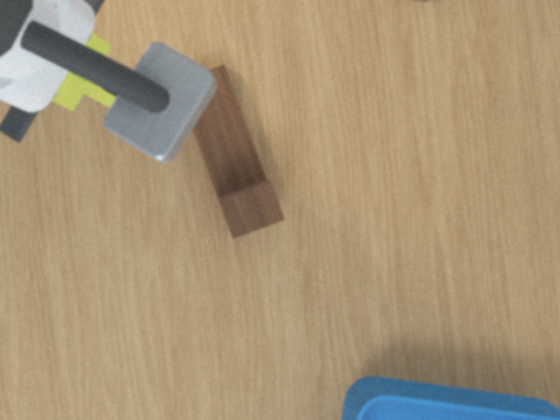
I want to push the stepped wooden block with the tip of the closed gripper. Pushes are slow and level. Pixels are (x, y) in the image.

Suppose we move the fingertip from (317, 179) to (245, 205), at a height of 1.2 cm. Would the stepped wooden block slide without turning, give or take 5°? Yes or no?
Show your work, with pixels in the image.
In the image, it goes mostly left.
The center of mass is at (235, 170).
The push's line passes below the center of mass.
Pushing left, below the center of mass, turns it clockwise.
Answer: No
